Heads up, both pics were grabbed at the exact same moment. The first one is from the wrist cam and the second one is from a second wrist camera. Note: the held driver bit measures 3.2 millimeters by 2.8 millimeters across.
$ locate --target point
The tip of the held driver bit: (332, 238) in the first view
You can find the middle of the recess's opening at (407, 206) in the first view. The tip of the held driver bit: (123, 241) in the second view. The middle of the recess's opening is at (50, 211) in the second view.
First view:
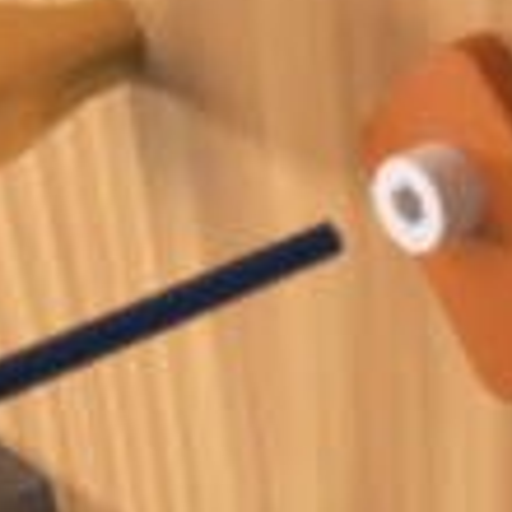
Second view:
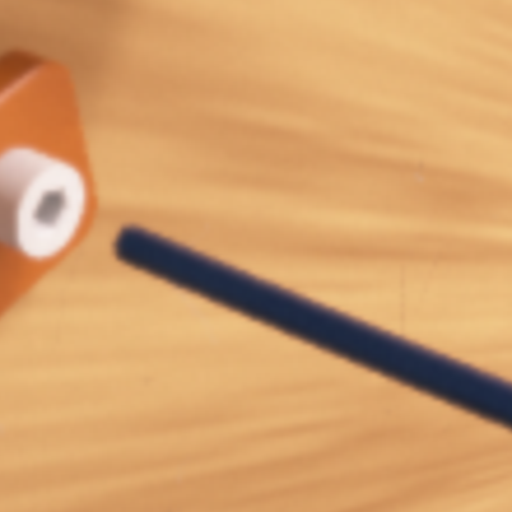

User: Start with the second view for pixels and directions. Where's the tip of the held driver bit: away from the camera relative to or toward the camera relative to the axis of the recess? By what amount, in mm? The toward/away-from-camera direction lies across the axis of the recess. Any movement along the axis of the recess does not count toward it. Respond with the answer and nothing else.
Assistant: toward, 0.1 mm

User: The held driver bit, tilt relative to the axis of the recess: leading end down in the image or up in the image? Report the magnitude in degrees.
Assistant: 0°

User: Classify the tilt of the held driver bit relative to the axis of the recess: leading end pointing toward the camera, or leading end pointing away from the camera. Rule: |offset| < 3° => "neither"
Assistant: neither

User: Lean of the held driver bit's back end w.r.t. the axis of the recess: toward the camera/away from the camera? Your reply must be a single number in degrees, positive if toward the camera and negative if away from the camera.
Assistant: 0

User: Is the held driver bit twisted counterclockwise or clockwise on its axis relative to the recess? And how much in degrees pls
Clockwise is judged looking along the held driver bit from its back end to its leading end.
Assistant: Hard to tell from this view: probably between 25° clockwise and 8° counterclockwise. A closer look or another angle would help.
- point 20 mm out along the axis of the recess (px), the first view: (220, 288)
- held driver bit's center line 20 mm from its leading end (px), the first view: (129, 325)
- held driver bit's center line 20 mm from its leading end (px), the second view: (324, 327)
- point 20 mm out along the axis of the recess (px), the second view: (236, 293)
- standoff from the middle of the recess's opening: 8.3 mm
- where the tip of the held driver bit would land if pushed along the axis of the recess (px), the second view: (51, 209)
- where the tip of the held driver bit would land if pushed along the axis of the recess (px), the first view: (406, 206)
